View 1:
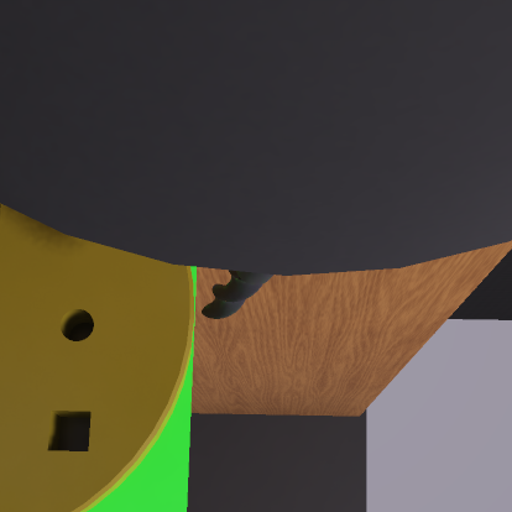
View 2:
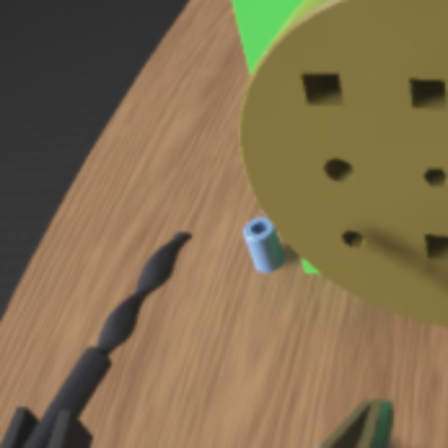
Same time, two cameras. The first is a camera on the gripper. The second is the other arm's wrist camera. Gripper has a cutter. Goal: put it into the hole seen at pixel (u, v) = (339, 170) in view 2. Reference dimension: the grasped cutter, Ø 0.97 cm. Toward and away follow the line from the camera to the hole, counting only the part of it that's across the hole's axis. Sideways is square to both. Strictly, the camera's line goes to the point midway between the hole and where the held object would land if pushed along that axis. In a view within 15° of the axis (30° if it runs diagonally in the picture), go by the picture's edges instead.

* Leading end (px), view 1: (216, 308)
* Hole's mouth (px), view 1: (77, 325)
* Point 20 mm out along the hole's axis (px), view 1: (69, 312)
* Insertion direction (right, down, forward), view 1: [-0.10, 0.22, 0.97]
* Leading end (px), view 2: (182, 236)
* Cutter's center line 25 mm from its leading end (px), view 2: (143, 290)
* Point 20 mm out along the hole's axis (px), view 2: (321, 209)
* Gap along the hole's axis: 37 mm
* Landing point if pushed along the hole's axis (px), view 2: (224, 163)
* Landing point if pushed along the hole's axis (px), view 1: (212, 331)
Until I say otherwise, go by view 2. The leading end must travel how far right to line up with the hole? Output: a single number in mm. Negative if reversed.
38
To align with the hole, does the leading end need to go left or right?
Right
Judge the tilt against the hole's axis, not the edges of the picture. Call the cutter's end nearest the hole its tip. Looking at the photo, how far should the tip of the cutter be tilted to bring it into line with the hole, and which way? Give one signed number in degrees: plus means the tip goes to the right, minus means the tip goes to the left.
-6.9°
